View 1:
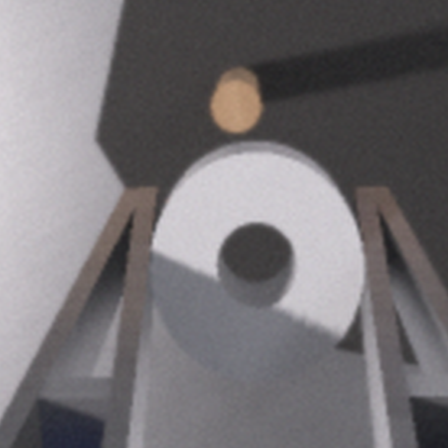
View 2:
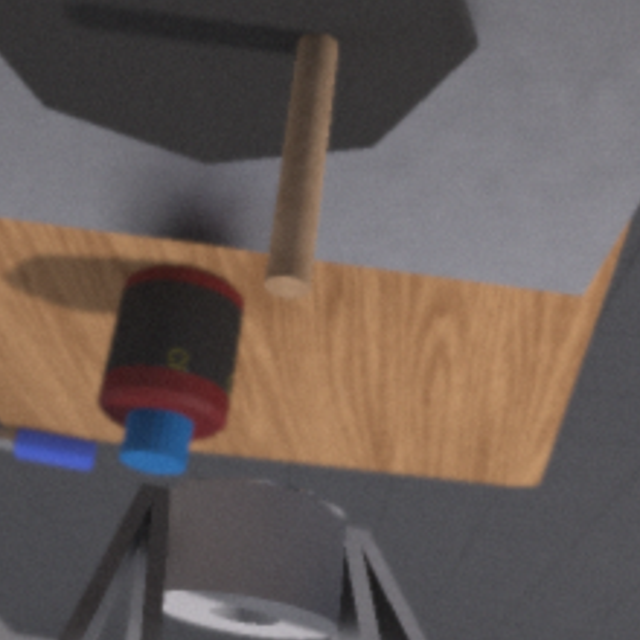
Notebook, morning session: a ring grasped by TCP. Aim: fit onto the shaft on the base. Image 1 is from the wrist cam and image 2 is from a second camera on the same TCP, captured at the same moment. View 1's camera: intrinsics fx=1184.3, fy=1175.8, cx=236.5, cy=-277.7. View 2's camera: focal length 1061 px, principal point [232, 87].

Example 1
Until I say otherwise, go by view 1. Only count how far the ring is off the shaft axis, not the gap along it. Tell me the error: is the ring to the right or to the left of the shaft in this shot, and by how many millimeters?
To the right, 2.8 millimeters
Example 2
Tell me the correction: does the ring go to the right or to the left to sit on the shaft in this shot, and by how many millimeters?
To the left, 2.8 millimeters
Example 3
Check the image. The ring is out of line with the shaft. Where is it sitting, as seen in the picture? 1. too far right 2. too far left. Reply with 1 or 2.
1
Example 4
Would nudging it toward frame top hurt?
No
